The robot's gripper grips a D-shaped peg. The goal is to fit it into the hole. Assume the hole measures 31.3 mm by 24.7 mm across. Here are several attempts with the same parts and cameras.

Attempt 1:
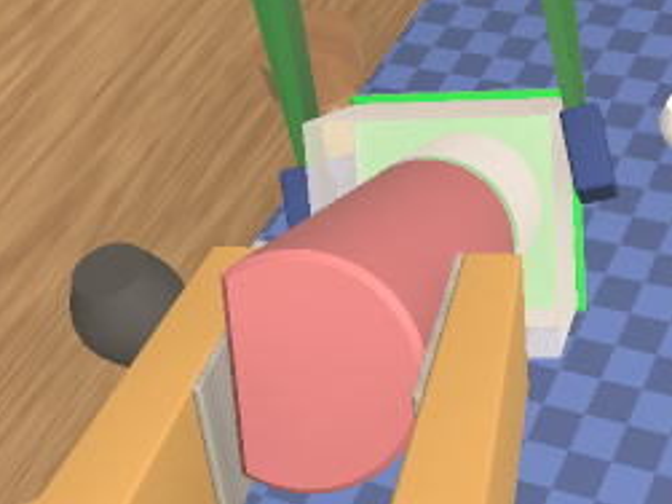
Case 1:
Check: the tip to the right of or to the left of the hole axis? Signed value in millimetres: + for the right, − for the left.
-0.2
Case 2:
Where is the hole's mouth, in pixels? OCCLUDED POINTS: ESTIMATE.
x=433, y=242
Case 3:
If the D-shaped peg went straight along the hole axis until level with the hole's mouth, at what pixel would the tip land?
x=432, y=241
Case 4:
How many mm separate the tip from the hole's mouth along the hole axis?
1.8 mm

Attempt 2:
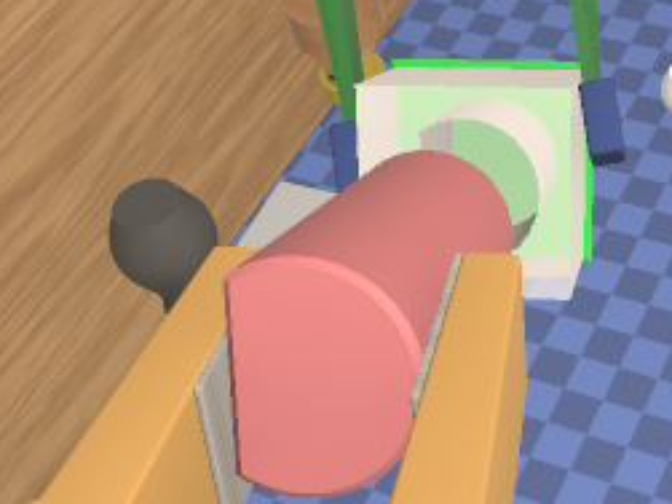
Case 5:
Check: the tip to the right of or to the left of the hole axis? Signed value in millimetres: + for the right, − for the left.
0.0
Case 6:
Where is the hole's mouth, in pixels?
x=464, y=194
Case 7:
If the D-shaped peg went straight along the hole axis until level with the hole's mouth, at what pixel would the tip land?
x=464, y=194
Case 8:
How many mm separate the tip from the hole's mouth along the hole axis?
Unclear when looking along the axis: about 19 to 47 mm. A look from the side would help.

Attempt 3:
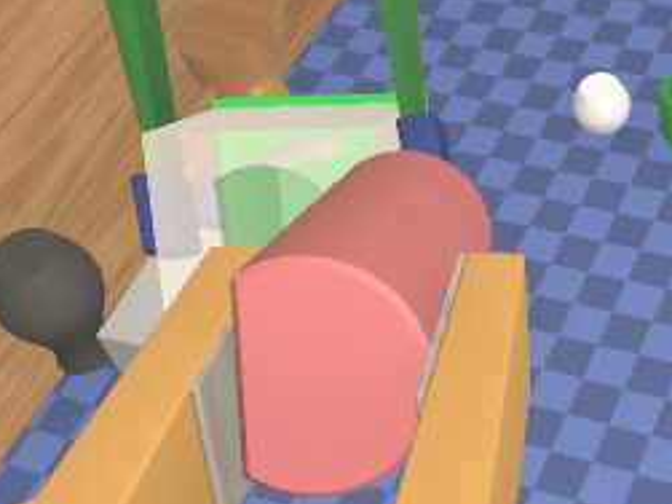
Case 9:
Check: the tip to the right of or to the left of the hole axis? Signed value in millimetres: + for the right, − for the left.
29.3
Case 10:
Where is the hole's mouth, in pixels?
x=268, y=246
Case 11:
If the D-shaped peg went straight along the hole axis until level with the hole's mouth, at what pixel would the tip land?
x=419, y=220
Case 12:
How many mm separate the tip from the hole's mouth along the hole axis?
11.5 mm

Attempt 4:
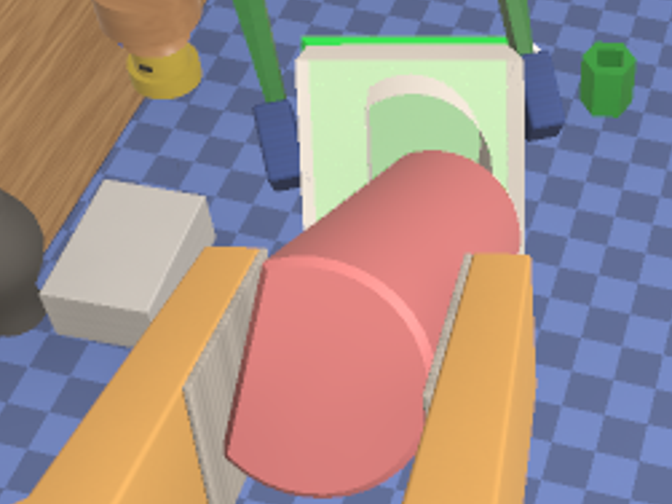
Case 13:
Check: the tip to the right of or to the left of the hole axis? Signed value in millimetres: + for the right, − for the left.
3.3
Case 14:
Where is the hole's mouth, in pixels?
x=413, y=172
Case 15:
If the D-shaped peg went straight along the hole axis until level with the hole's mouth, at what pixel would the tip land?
x=431, y=201
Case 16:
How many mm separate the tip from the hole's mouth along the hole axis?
Unclear when looking along the axis: about 11 to 39 mm. A look from the side would help.

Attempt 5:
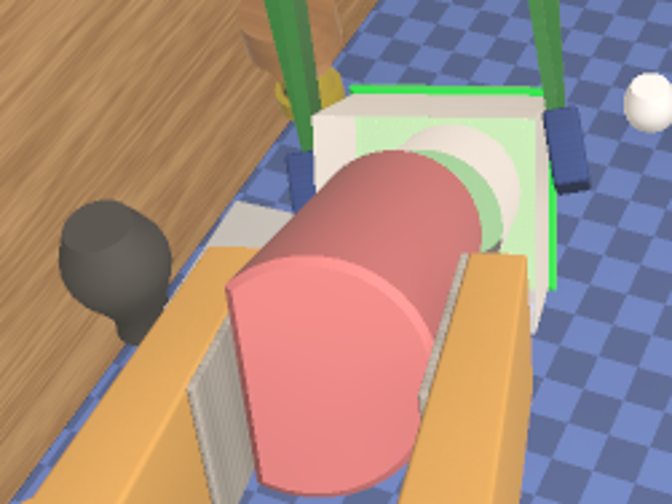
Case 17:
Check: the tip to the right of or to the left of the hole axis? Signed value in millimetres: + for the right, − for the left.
-0.4
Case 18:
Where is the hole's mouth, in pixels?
x=425, y=226
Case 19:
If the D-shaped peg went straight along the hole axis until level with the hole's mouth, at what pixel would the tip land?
x=423, y=202
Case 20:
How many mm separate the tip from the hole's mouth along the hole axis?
28.6 mm

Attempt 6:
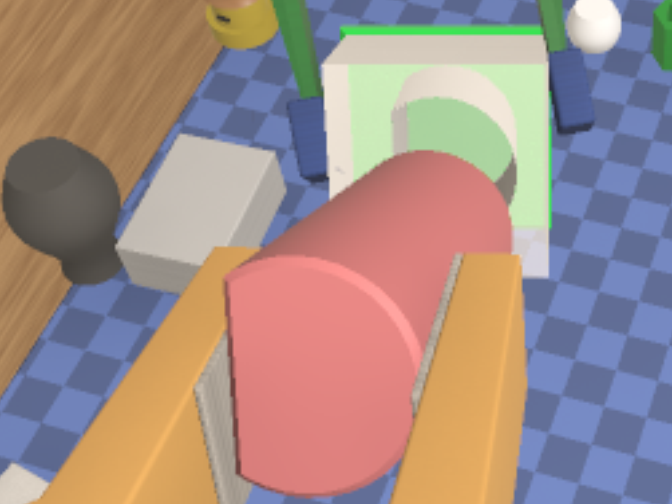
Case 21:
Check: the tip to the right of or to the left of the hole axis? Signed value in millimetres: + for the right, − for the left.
-0.1
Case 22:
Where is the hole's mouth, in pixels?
x=439, y=174
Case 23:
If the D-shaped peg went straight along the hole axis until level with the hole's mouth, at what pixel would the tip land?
x=439, y=188
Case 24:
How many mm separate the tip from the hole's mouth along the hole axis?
Unclear when looking along the axis: about 14 to 41 mm. A look from the side would help.

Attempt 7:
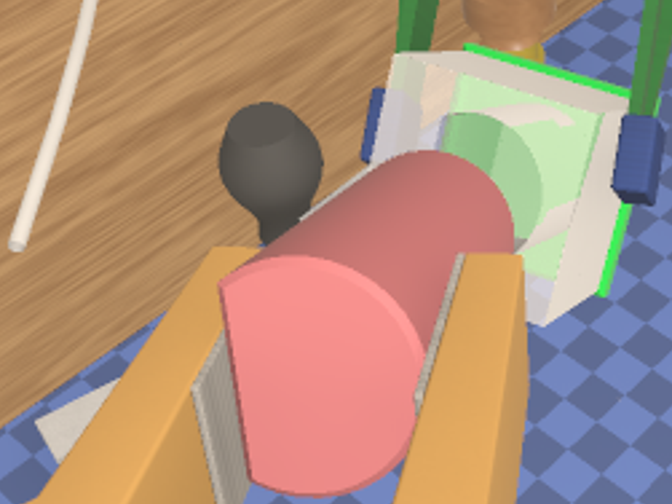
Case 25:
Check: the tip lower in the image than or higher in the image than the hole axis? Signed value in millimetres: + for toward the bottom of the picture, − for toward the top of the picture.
5.5
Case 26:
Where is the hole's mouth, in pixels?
x=468, y=190
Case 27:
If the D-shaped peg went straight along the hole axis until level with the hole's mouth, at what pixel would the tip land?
x=490, y=212
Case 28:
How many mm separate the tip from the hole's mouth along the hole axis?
29.5 mm

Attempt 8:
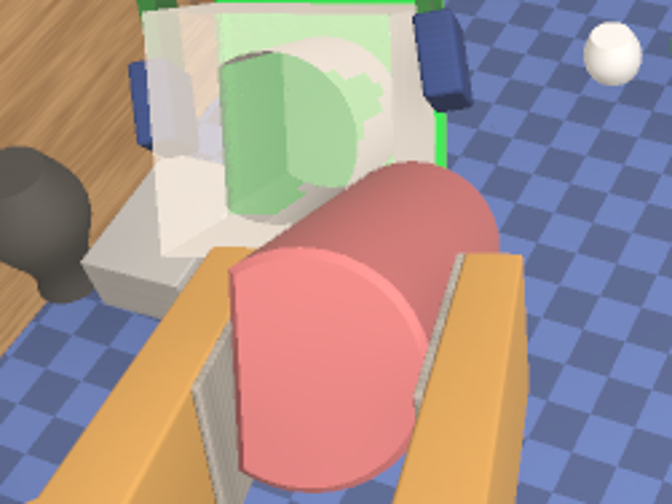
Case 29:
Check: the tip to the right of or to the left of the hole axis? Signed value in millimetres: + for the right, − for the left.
26.0
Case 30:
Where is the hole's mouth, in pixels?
x=271, y=139
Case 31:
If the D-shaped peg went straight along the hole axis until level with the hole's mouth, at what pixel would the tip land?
x=418, y=242
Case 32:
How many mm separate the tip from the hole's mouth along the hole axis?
2.5 mm
